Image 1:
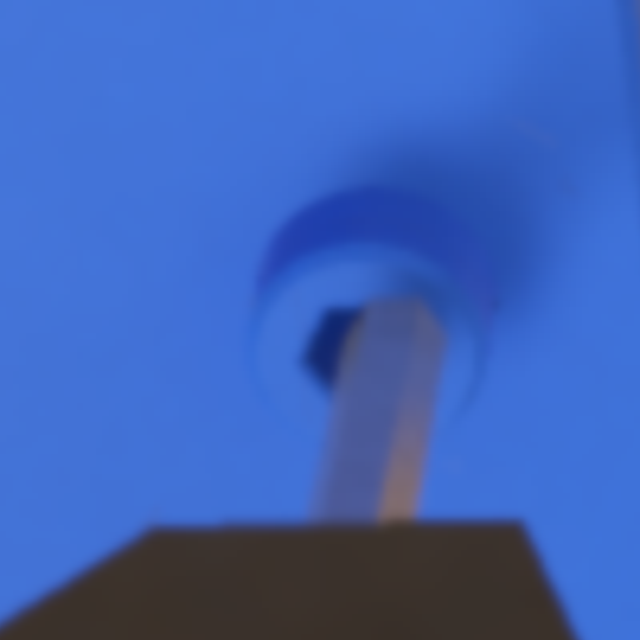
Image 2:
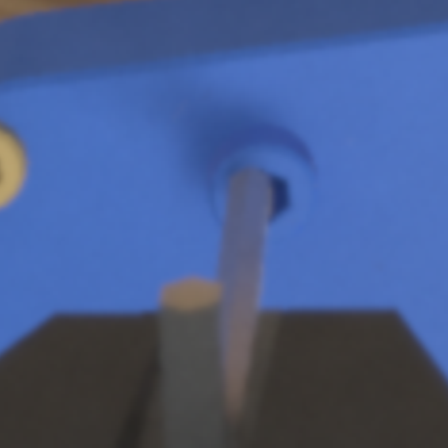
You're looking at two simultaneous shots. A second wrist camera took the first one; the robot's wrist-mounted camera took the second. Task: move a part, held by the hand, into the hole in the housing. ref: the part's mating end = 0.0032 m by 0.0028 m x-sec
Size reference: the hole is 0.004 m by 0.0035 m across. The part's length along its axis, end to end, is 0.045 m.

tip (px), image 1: [397, 336]
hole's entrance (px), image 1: [365, 357]
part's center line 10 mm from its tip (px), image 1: [365, 493]
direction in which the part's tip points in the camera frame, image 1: [-0.01, -0.24, 0.97]
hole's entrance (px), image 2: [263, 197]
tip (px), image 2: [250, 185]
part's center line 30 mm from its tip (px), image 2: [221, 424]
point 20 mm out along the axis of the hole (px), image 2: [275, 340]
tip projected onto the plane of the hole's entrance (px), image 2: [250, 184]
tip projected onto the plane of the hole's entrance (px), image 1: [398, 332]
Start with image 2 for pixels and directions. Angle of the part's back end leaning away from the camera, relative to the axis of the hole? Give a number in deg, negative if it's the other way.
0
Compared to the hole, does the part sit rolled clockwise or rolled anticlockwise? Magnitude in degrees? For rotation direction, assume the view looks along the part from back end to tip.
clockwise, 4°
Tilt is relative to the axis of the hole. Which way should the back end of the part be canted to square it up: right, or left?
It should be canted right.
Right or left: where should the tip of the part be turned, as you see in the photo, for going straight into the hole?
left
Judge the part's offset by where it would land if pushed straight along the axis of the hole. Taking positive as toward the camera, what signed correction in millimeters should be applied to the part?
-1.1 mm
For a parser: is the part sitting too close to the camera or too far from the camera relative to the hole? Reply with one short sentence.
It is too close to the camera.
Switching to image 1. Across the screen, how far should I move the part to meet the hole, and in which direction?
0.9 mm to the left
